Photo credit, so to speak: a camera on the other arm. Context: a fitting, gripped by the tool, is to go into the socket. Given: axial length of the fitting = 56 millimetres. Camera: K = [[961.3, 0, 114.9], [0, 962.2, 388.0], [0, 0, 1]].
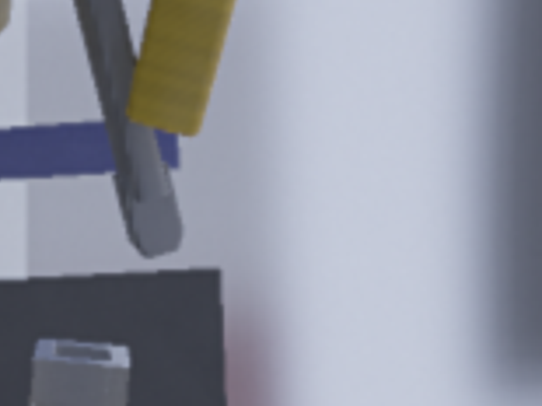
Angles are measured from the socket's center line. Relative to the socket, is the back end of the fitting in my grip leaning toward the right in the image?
No
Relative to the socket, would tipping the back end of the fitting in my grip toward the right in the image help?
Yes
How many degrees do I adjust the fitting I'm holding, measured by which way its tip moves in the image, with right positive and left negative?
-21°
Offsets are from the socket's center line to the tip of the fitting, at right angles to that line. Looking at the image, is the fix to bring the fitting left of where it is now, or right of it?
The fix is to bring it left.
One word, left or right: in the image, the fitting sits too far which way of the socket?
right
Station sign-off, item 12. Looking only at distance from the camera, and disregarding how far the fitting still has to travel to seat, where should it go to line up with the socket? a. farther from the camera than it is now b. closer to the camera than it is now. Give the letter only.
b
